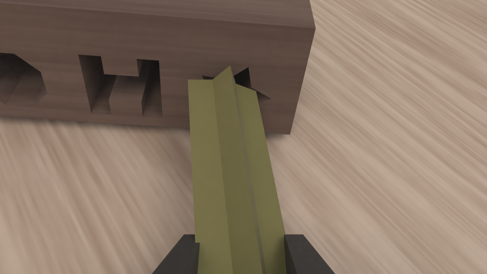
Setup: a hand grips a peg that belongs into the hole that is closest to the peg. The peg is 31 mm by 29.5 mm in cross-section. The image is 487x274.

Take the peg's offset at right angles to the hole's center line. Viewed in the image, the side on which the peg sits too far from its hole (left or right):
Left

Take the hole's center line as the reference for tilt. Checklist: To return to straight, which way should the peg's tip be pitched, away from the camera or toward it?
The tip should be pitched 2° away from the camera.

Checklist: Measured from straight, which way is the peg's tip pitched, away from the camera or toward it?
The tip is pitched 2° toward the camera.

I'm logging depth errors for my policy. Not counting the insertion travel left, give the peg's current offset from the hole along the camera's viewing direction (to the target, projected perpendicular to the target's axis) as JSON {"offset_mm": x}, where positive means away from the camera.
{"offset_mm": -3.8}

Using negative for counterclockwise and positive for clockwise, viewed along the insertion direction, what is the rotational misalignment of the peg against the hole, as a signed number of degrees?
-5°

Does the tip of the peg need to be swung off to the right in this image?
Yes.

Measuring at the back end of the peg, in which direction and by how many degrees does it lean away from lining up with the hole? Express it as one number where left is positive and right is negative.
-7°

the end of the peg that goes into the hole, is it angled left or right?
left
